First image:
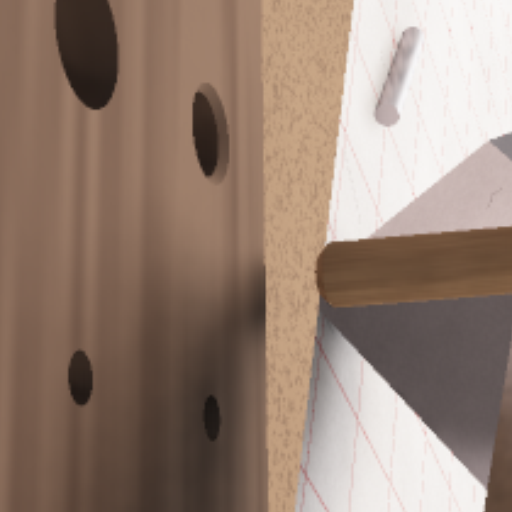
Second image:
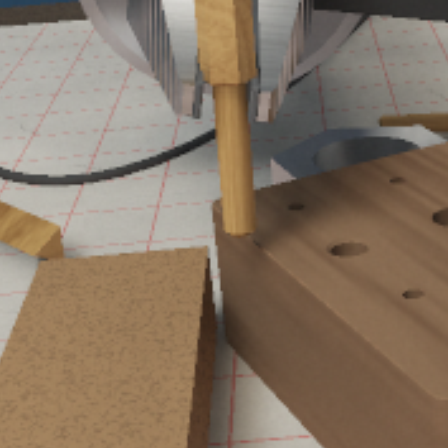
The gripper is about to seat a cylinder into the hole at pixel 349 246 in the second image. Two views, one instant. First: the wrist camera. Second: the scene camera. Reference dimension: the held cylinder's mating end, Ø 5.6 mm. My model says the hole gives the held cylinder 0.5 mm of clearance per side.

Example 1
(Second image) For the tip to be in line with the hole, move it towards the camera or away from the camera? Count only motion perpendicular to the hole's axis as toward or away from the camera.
towards
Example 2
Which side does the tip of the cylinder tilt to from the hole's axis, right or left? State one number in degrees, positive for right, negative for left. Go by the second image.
-1
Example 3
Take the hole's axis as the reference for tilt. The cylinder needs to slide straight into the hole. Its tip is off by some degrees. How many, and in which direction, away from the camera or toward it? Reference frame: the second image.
2 degrees, toward the camera.
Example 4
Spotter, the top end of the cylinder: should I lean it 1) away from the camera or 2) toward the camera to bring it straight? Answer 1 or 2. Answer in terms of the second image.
2
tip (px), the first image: (322, 275)
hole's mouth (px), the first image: (211, 133)
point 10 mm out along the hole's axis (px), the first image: (336, 119)
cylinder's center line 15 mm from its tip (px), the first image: (493, 261)
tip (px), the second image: (240, 233)
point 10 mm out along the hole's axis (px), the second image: (344, 192)
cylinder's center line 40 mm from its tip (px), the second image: (222, 3)
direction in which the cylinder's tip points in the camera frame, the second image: [0.06, 0.97, 0.24]
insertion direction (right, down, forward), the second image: [0.08, 0.96, 0.28]
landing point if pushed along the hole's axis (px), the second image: (242, 253)
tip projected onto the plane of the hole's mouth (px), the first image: (280, 279)
